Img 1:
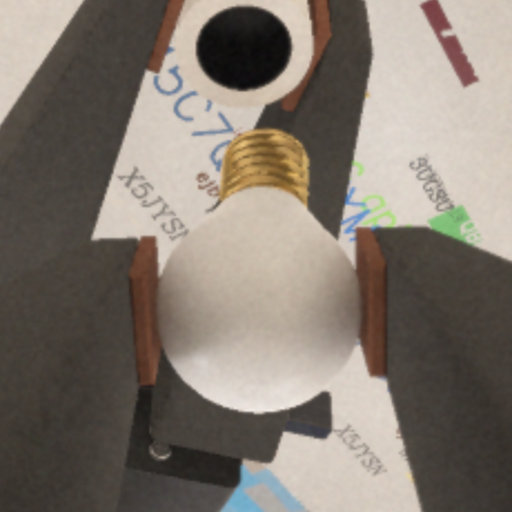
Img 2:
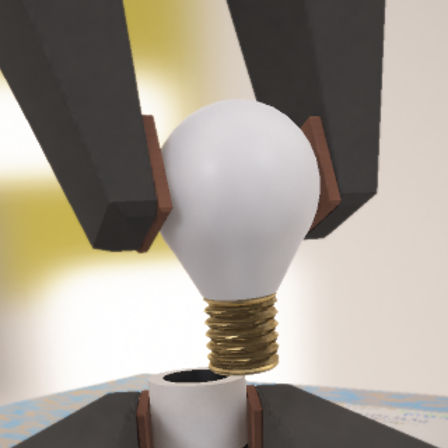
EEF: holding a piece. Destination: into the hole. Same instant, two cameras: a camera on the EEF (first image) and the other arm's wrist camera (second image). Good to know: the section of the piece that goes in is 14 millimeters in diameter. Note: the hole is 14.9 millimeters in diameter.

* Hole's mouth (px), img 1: (243, 49)
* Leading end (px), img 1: (265, 158)
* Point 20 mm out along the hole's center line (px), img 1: (246, 123)
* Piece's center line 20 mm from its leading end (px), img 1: (261, 249)
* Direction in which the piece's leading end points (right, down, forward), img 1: [0.08, -0.73, 0.68]
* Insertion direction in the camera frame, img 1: [0.02, -0.66, 0.75]
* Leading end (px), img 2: (243, 365)
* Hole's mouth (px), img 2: (196, 375)
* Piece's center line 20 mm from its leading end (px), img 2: (237, 258)
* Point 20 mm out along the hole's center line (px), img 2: (191, 282)
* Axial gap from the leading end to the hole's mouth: 0.45 cm
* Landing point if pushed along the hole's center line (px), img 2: (244, 388)
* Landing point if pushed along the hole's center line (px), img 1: (264, 142)

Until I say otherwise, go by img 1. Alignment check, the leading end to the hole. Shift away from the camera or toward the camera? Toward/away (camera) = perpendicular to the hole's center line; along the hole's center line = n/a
Toward

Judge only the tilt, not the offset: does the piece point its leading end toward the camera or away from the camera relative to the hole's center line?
Toward

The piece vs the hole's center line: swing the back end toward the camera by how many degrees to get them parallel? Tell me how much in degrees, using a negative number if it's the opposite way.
6

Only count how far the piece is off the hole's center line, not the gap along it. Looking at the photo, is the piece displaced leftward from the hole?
No

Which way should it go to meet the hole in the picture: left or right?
Left

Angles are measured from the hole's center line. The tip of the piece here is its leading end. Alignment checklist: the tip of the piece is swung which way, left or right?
right

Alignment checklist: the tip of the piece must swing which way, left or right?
left
